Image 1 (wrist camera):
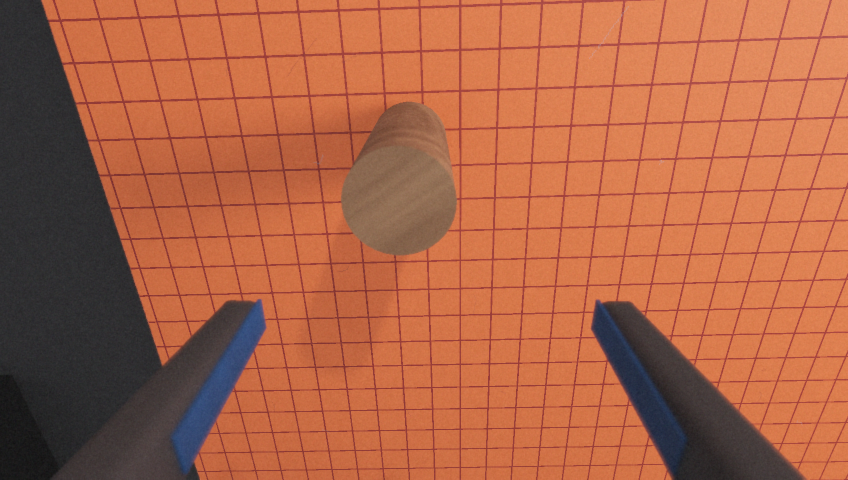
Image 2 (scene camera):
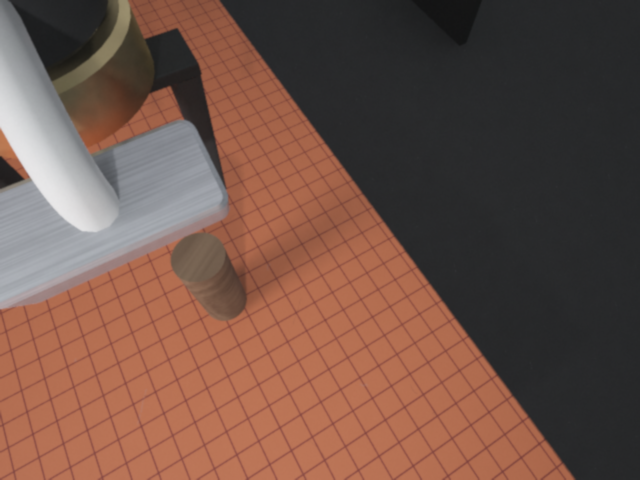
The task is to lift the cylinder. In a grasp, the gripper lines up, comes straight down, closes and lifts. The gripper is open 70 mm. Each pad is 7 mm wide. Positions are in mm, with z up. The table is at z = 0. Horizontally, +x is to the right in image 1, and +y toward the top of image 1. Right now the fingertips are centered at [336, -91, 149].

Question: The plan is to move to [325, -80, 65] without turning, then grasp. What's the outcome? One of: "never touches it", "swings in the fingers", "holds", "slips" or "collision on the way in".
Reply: holds

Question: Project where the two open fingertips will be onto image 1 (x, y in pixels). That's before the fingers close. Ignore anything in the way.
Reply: [302, 160] and [493, 160]

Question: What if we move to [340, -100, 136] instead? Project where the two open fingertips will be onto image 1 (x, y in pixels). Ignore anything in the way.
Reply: [301, 314] and [584, 315]

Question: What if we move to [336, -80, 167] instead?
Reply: [221, 314] and [637, 315]

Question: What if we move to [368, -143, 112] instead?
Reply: [416, 382] and [628, 383]
